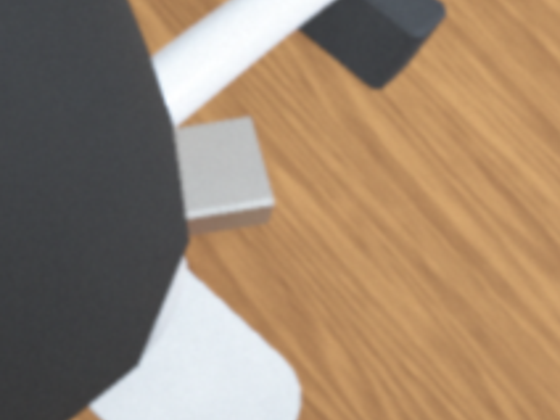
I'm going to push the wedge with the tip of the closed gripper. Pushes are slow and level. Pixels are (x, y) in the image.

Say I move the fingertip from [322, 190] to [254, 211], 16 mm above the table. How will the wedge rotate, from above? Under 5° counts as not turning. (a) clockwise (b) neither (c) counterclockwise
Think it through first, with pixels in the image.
In the image, it goes mostly left.
The center of mass is at [206, 187].
The push's line passes below the center of mass.
Pushing left, below the center of mass, turns it clockwise.
Answer: a
